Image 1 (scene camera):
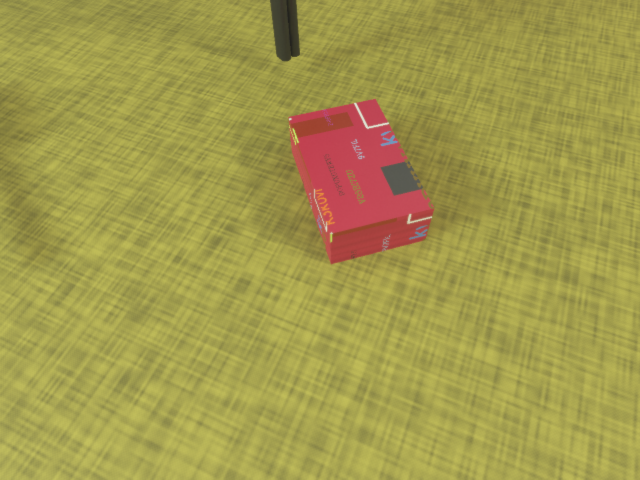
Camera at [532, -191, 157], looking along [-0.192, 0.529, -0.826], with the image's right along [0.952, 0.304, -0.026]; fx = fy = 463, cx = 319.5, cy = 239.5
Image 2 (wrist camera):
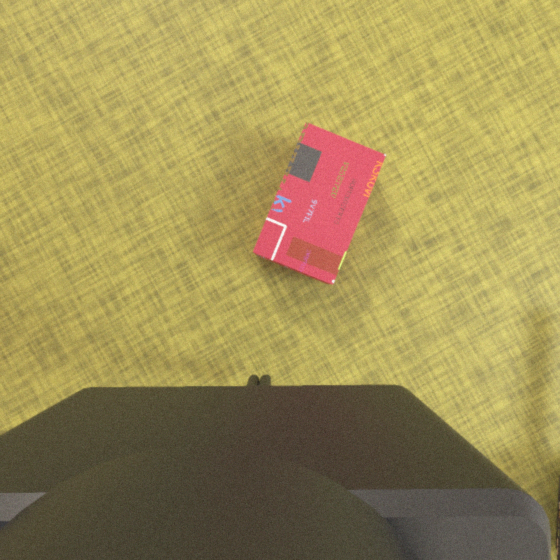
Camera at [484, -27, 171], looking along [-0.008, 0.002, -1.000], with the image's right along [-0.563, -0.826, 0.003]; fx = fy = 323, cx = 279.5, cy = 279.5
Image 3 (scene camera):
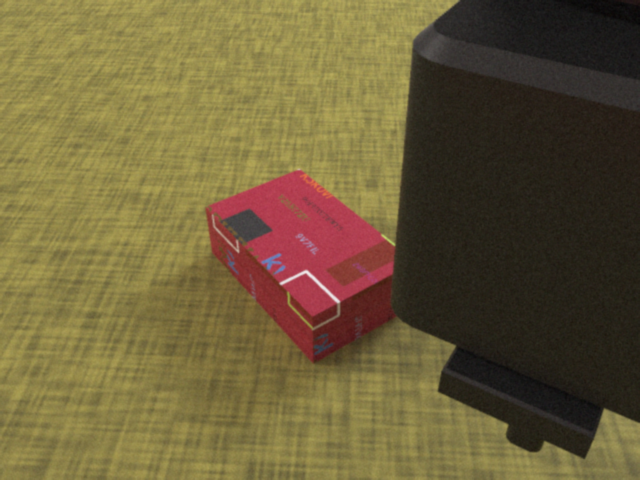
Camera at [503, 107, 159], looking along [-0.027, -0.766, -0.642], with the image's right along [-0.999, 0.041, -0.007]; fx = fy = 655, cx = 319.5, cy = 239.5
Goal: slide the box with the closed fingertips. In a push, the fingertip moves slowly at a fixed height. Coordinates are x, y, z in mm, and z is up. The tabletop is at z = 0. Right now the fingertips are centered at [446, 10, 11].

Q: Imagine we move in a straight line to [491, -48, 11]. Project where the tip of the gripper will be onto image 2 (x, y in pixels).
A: [306, 242]

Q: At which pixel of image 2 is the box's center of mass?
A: [316, 208]

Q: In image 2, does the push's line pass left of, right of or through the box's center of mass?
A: Through it

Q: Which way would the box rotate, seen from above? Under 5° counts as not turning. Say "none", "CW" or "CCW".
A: none
